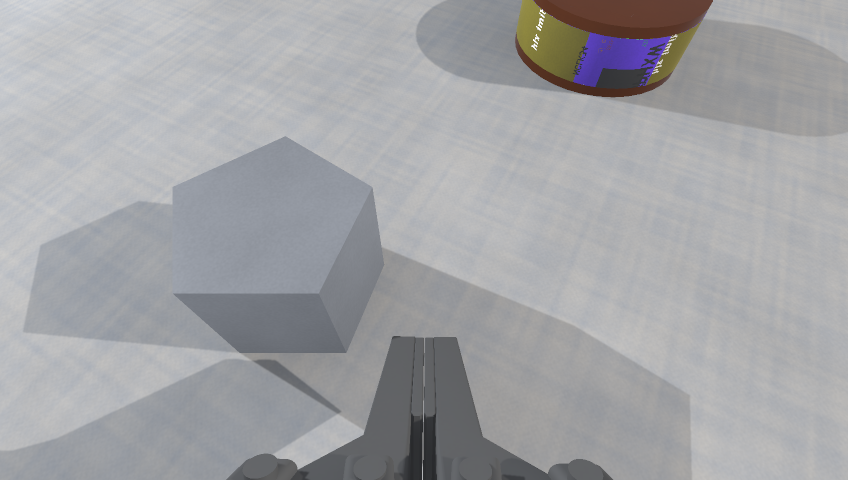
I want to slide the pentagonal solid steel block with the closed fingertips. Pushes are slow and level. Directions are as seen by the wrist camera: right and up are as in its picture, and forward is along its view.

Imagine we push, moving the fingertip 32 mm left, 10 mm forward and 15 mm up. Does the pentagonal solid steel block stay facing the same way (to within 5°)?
No

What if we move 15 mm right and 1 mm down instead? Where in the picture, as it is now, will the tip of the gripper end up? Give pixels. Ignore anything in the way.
(486, 375)
